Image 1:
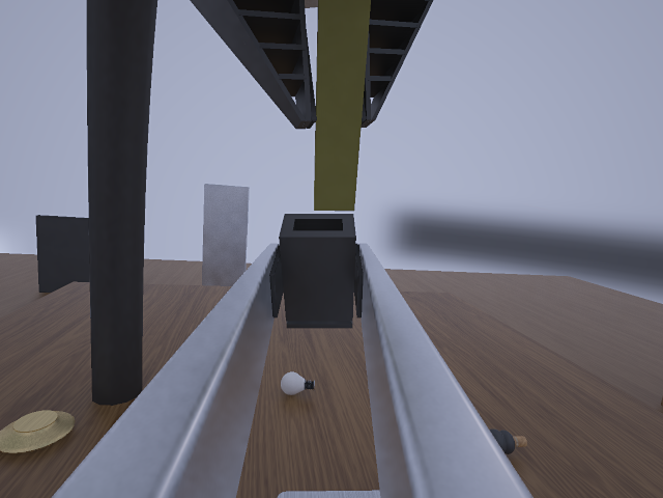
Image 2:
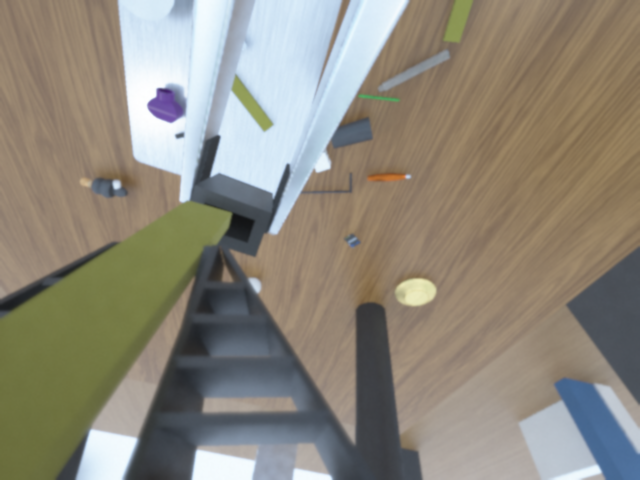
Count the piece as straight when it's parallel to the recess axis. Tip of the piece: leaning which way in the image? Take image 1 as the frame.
Left
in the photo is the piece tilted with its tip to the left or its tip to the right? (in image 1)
left
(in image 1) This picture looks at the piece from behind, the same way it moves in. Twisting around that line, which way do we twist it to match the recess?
Clockwise.
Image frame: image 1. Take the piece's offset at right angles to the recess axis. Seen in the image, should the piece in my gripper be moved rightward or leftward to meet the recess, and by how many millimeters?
Leftward, 5.9 mm
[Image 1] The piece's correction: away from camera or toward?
Away from the camera.
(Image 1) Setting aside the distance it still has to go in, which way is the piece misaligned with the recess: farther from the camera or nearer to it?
Nearer
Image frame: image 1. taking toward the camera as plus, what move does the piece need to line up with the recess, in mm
-4.0 mm
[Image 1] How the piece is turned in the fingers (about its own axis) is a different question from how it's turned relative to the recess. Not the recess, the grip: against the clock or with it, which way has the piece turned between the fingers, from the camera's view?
with
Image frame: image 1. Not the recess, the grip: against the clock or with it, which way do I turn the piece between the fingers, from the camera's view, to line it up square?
against
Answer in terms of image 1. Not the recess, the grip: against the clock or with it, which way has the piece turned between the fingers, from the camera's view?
with
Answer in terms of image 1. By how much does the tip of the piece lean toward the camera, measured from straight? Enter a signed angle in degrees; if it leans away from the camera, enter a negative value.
3°
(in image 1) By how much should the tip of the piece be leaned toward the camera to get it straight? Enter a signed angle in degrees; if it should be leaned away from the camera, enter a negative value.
-3°
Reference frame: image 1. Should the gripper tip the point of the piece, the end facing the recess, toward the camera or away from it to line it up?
Away from it
